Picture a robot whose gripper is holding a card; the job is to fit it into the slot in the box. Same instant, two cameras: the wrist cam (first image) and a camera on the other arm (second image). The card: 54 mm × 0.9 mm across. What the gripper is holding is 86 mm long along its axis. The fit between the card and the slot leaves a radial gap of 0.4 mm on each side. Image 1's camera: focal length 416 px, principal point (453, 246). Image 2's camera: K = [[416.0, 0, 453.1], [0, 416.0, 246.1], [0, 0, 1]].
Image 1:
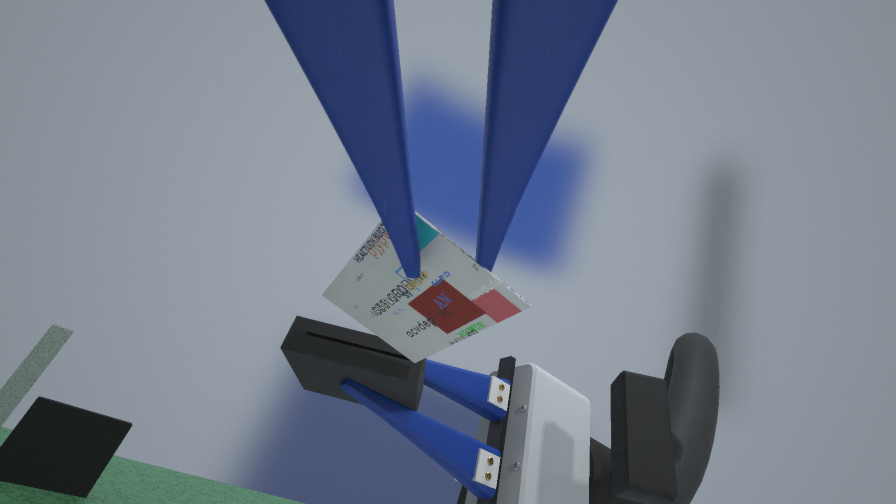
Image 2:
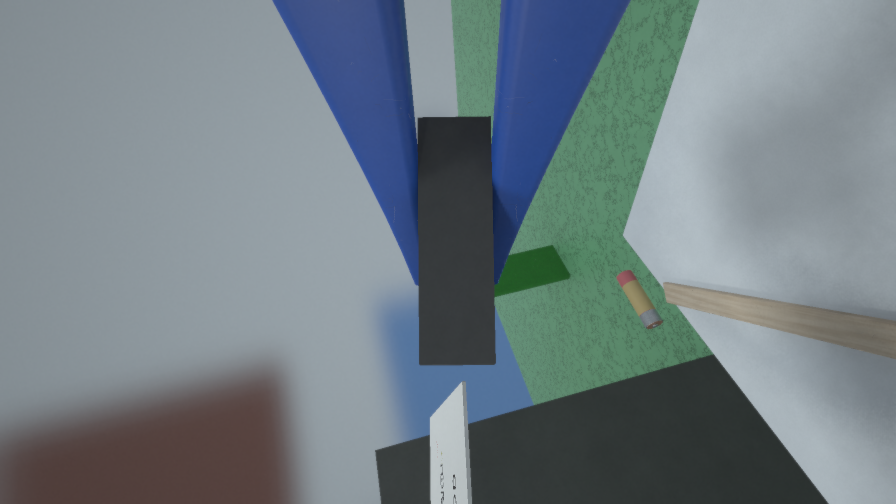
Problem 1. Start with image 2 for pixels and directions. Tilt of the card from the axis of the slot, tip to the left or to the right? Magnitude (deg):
left, 1°

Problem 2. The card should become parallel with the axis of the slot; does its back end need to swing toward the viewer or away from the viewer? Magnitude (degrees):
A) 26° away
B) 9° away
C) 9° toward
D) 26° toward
A

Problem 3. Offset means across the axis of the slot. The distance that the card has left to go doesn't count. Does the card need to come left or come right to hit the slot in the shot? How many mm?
Right, 2.8 mm

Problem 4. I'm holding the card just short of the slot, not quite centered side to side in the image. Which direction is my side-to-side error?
Leftward.

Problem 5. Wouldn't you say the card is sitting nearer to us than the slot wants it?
Yes

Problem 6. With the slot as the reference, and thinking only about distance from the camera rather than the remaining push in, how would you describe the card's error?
Closer to the camera than the target

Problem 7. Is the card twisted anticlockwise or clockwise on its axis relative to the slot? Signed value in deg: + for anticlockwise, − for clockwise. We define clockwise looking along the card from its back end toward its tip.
-12

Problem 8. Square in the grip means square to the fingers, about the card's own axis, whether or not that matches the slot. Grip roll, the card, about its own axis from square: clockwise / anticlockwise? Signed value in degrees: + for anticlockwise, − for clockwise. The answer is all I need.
-29

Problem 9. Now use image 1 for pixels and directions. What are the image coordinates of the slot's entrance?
(359, 346)

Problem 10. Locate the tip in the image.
(369, 329)

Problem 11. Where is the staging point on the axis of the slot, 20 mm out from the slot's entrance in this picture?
(355, 327)

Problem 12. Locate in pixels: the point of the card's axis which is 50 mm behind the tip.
(416, 293)

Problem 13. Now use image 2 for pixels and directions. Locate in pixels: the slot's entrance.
(453, 344)

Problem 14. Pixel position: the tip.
(444, 402)

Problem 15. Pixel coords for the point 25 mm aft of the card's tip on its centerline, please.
(447, 500)

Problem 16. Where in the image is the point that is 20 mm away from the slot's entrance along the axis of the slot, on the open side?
(453, 410)

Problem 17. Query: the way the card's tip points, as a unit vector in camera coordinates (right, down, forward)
[-0.04, -0.86, 0.51]

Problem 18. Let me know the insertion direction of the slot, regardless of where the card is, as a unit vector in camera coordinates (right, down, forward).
[-0.01, -1.00, 0.08]

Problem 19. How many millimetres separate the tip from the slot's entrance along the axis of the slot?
16.0 mm

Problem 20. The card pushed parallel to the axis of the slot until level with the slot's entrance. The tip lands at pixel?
(443, 347)

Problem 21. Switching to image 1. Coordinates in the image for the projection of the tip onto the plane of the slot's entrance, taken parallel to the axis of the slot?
(371, 343)
